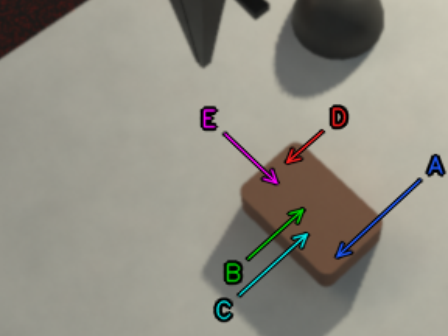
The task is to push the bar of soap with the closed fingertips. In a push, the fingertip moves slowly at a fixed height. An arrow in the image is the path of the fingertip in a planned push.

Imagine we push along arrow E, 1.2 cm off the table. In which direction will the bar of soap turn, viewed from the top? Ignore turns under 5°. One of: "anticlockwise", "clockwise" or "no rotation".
no rotation
